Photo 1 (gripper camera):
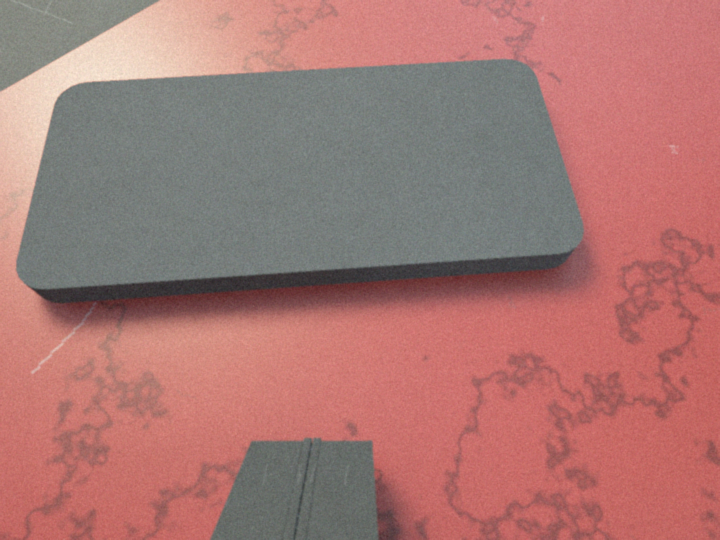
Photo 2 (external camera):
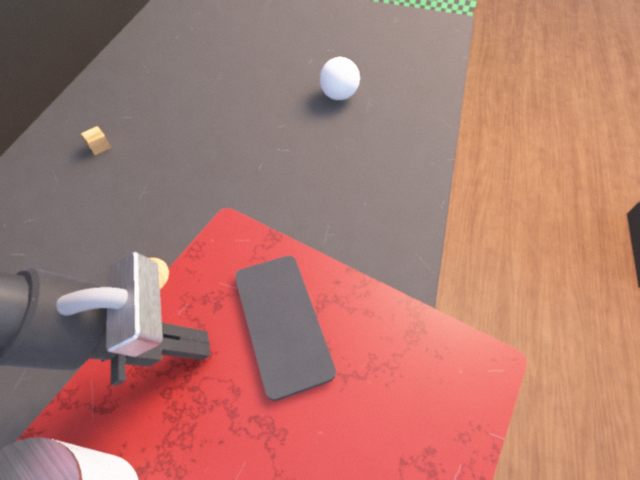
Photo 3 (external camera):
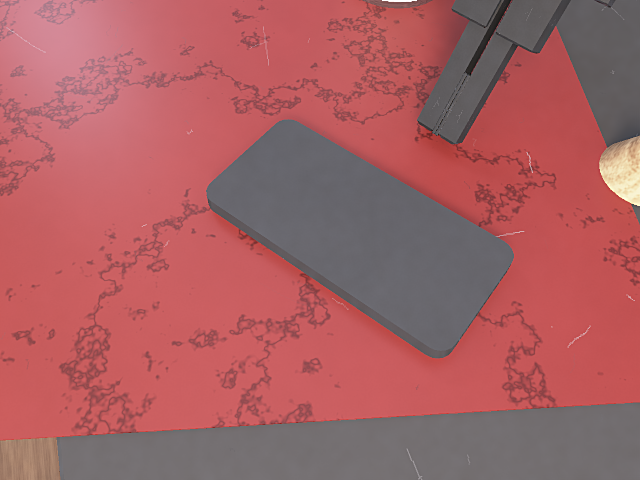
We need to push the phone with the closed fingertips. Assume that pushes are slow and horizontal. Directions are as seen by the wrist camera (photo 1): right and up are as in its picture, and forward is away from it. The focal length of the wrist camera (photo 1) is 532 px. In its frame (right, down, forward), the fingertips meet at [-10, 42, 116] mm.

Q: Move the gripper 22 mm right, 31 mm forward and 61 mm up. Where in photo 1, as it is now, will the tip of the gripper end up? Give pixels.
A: [401, 200]

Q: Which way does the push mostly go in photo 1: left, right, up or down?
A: up

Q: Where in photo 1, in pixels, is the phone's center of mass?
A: [303, 169]

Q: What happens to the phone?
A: It slides, and turns counterclockwise by about 15° (seen from above).
